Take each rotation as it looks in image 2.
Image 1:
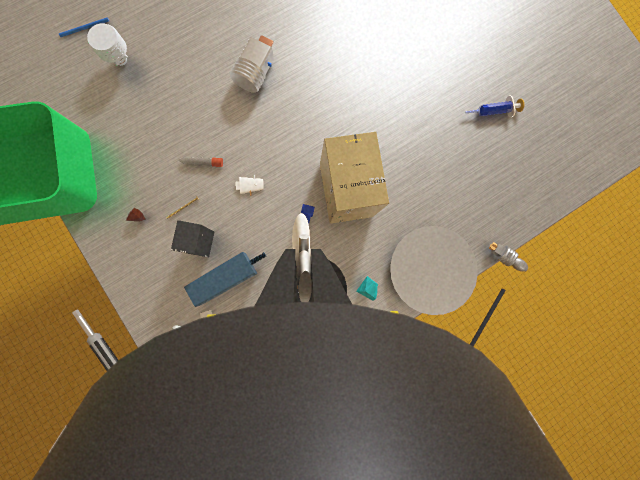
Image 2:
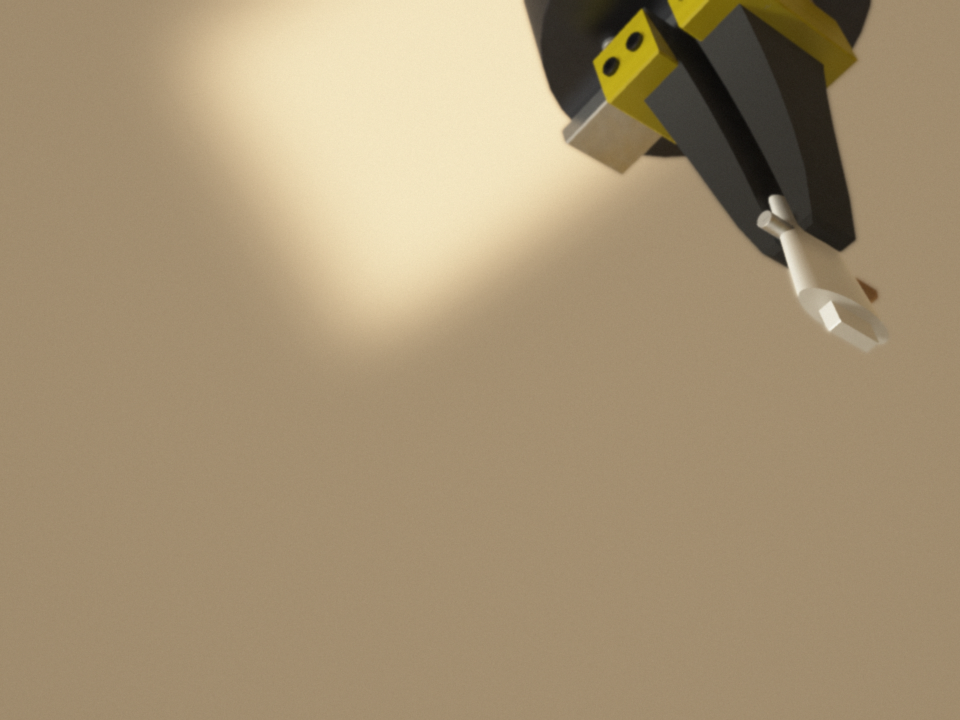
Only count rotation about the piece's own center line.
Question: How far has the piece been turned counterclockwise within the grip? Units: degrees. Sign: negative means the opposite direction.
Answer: 1
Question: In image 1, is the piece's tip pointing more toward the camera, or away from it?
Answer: Away
